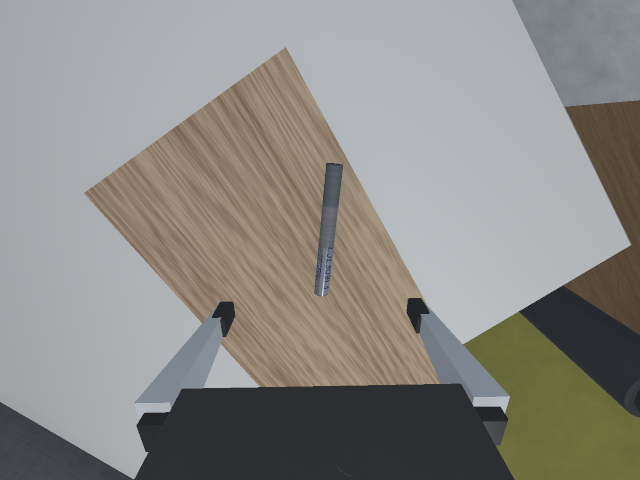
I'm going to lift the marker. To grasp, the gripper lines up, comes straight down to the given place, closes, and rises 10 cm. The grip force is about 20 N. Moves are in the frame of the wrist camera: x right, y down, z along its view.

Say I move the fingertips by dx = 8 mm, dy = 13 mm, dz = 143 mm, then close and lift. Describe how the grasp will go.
It's held firmly, and lifts cleanly.
